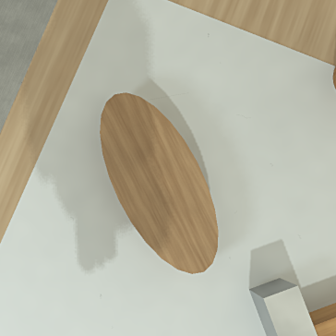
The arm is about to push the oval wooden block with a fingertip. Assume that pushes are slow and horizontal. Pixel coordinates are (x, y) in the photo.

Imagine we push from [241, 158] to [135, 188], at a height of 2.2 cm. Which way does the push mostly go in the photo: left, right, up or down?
left

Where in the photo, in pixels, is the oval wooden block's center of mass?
[157, 183]

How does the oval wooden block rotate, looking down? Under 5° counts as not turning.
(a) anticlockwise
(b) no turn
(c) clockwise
b
